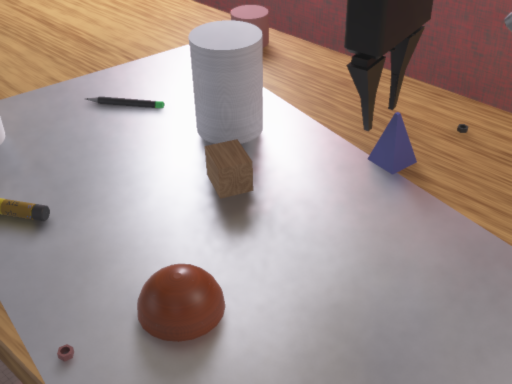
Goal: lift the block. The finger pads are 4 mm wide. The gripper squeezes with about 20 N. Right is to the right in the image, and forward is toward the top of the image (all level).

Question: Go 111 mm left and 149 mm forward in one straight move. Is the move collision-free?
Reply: No
